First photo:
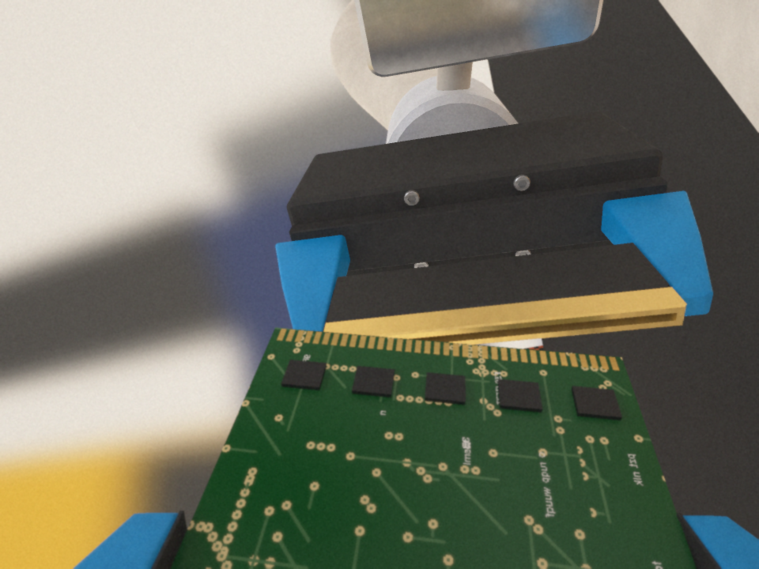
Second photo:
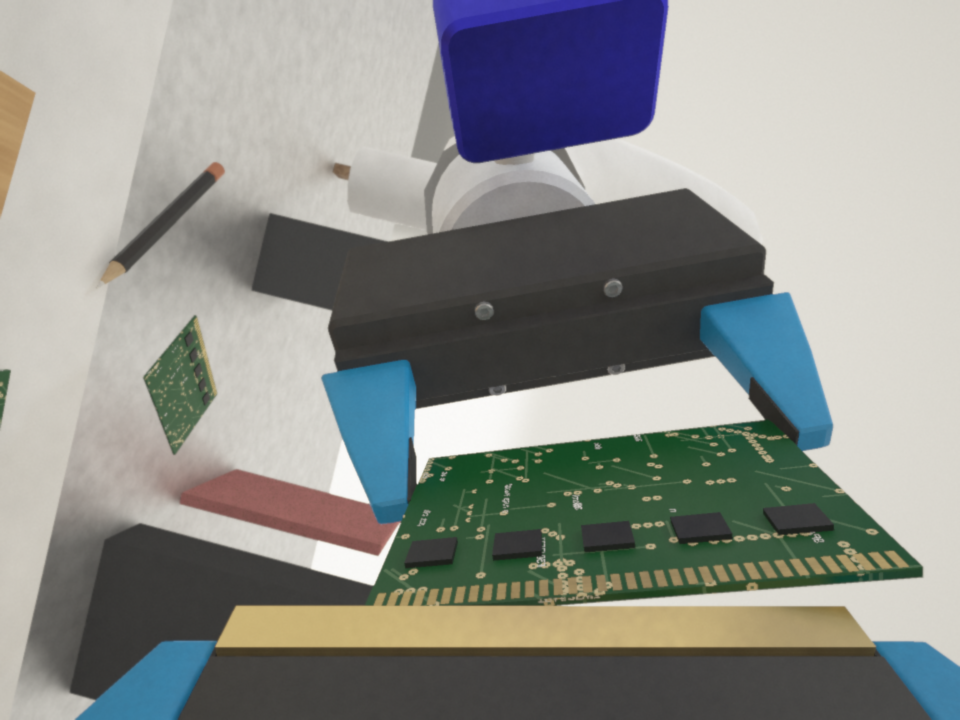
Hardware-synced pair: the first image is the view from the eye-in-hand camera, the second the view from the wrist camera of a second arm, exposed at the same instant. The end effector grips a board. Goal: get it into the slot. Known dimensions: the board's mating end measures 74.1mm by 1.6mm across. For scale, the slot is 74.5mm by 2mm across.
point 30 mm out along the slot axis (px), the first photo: (522, 444)
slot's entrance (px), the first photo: (495, 334)
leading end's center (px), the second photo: (626, 596)
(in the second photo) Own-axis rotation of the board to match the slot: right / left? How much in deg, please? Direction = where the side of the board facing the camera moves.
10 degrees right
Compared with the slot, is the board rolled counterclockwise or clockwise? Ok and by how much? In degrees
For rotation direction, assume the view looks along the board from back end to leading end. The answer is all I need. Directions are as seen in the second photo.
10 degrees clockwise
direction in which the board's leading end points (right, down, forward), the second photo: [-0.10, 0.25, -0.96]
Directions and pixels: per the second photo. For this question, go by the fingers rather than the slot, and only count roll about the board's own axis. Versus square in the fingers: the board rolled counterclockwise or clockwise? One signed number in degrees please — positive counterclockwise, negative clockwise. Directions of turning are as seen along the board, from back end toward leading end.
1
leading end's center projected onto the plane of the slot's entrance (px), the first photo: (440, 335)
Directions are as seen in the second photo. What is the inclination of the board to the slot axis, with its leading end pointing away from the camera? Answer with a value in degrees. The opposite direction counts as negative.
-7
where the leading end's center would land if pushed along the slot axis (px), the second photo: (632, 613)
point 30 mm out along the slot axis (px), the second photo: (523, 491)
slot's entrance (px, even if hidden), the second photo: (539, 620)
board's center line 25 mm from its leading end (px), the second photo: (607, 506)
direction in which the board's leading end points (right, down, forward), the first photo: [0.13, -0.62, 0.77]
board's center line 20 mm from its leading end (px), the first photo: (438, 421)
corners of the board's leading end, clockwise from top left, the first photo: (282, 327), (613, 355), (611, 361), (283, 332)
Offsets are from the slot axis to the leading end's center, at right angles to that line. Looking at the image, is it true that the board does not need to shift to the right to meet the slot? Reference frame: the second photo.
Yes
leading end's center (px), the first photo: (441, 343)
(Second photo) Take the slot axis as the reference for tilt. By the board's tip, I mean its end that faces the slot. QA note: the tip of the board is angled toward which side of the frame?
Left
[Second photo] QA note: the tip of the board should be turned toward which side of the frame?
Right
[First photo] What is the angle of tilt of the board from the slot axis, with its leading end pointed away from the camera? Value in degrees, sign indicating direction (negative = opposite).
-6
